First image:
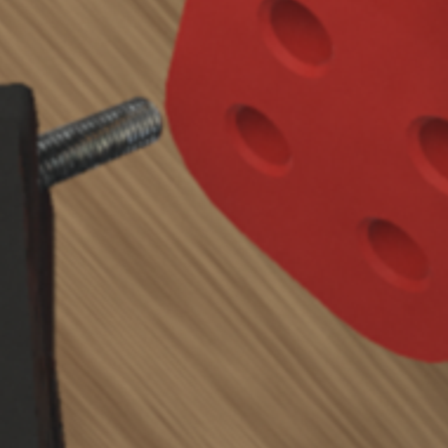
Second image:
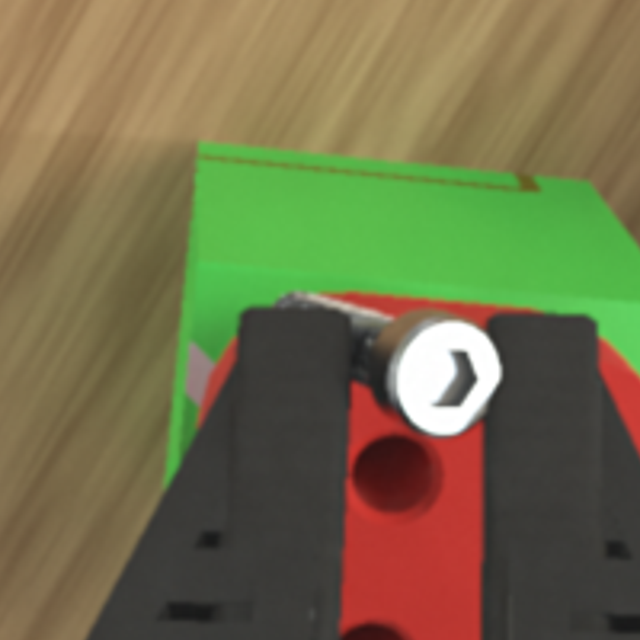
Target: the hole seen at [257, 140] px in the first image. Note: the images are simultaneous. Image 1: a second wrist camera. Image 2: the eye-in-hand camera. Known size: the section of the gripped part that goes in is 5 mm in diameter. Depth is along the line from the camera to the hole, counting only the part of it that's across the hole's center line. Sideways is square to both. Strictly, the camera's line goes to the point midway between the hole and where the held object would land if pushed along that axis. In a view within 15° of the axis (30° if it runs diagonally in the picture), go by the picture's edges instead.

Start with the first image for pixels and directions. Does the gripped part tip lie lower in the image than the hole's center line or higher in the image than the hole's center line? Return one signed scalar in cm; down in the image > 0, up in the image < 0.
-0.8
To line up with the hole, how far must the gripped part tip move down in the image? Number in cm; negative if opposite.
0.8
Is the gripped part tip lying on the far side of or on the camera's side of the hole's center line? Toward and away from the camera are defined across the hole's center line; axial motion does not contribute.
far side
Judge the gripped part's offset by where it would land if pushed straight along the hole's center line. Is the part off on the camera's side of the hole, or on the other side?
the other side
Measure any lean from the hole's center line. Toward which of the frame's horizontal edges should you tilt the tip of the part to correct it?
Toward the top edge
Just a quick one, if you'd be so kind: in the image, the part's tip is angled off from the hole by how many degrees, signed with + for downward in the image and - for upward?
+11°
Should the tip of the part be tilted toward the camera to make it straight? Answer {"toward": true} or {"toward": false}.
{"toward": true}
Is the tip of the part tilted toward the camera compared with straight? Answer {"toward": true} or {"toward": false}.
{"toward": false}
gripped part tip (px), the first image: (145,119)
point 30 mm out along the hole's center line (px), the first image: (10,346)
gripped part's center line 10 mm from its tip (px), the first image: (70,150)
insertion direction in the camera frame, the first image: [0.74, -0.55, 0.39]
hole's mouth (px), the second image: (393,477)
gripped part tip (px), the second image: (295,322)
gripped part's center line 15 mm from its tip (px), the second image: (378,352)
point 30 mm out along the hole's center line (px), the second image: (446,623)
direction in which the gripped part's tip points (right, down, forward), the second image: [-0.42, -0.12, 0.90]
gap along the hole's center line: 0.1 cm
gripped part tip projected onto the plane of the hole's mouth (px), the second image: (294,320)
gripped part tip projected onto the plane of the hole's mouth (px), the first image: (151,114)
